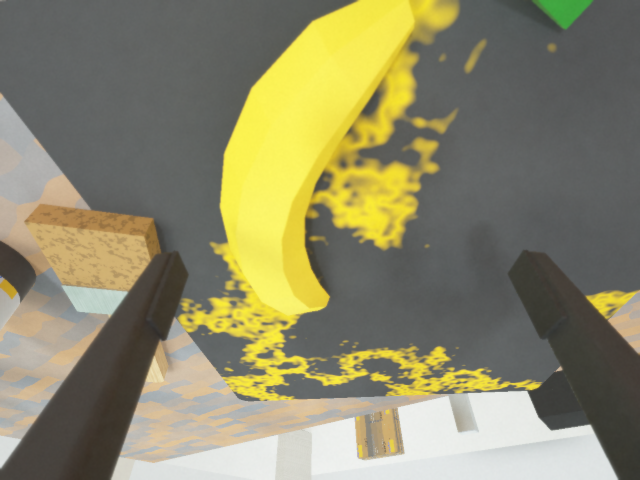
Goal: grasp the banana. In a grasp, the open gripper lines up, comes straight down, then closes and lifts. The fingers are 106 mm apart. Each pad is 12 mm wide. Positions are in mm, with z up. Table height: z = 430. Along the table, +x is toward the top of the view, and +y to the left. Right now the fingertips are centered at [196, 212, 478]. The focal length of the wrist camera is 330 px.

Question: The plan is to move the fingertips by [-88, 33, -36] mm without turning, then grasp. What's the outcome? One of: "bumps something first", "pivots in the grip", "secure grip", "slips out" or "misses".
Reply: slips out
